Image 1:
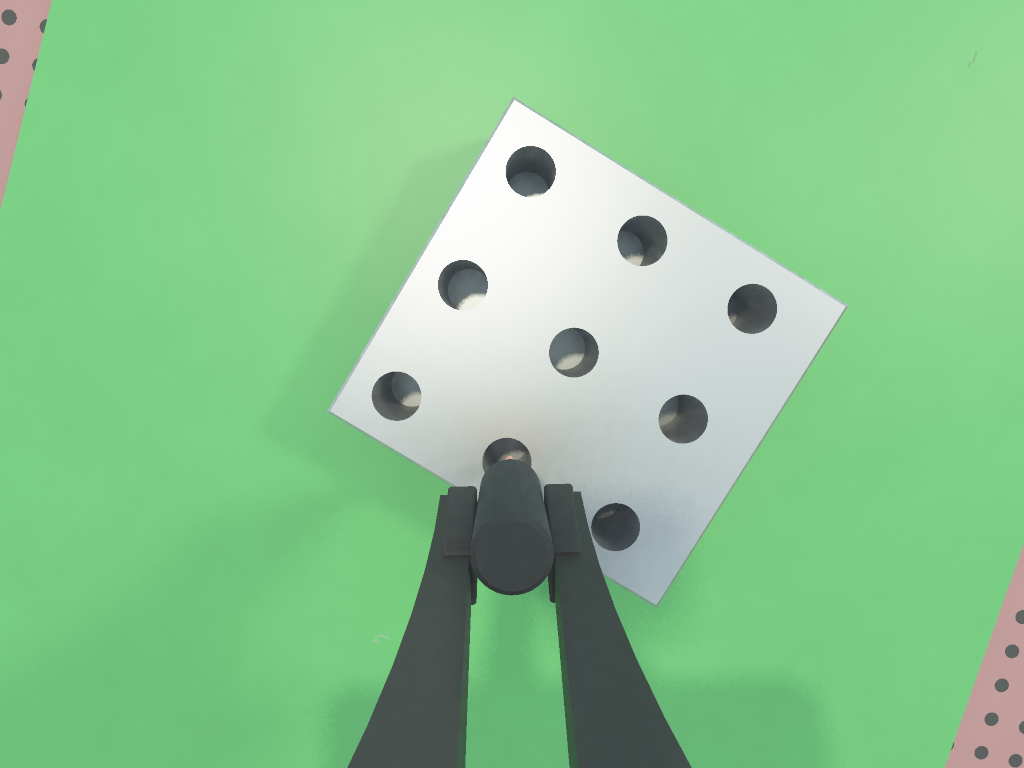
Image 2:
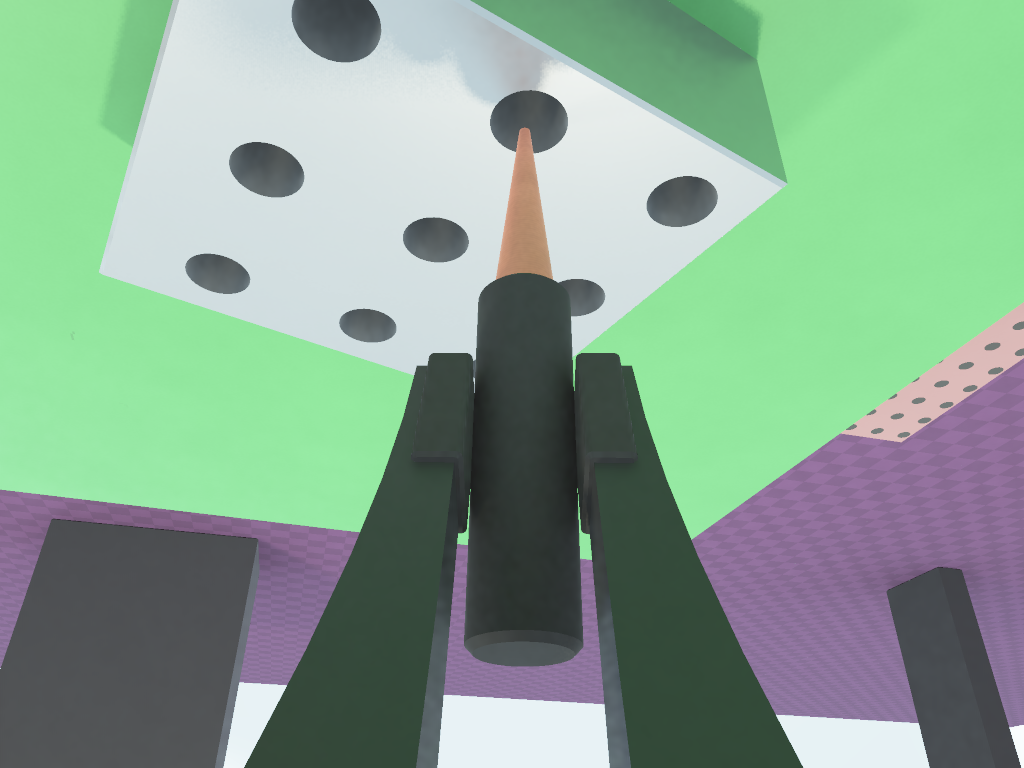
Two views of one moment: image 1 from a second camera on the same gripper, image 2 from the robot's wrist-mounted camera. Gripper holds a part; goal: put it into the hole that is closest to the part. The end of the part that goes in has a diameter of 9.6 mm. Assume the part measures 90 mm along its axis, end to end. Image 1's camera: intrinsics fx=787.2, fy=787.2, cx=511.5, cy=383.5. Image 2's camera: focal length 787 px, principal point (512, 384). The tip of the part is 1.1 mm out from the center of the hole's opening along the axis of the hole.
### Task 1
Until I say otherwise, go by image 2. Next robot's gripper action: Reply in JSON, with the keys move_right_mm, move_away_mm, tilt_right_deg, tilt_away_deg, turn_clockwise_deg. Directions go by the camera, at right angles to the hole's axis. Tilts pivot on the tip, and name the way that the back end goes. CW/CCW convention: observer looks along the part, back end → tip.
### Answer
{"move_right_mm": 0.8, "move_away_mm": -1.0, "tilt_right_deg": 0, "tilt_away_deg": 0, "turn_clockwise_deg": 0}
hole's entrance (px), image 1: (506, 462)
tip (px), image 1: (509, 459)
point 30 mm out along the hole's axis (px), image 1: (507, 484)
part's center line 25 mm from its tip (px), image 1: (510, 477)
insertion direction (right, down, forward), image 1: [-0.01, -0.08, 1.00]
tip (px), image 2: (524, 132)
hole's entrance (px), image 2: (529, 123)
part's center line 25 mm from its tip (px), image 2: (524, 237)
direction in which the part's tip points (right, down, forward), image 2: [0.01, -0.84, 0.53]
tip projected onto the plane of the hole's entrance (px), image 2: (524, 127)
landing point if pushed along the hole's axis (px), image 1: (509, 458)
